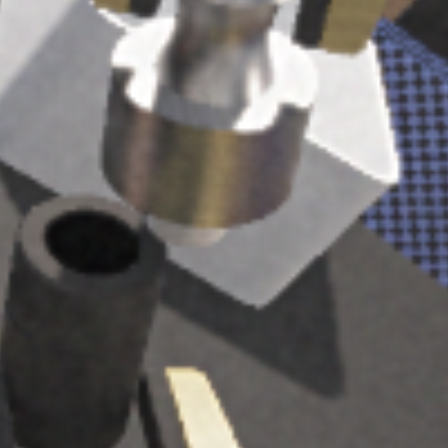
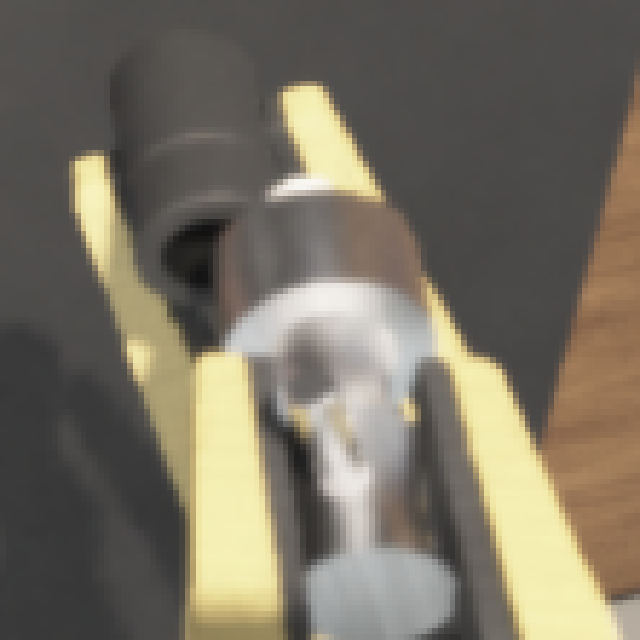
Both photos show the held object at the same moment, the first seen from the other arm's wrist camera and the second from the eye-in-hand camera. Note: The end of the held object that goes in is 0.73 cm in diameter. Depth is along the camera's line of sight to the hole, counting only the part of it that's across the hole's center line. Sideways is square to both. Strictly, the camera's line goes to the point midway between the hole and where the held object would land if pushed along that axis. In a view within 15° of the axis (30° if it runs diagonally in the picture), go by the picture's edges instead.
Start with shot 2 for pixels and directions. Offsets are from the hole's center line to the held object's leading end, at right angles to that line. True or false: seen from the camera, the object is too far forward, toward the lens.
True

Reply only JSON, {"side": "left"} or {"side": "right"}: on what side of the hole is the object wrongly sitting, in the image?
{"side": "right"}

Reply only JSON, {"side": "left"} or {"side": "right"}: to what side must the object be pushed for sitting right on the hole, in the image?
{"side": "left"}

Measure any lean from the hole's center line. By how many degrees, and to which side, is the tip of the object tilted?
2° to the right

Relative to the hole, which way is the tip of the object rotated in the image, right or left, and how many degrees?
Right, 2 degrees

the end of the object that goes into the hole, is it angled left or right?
right
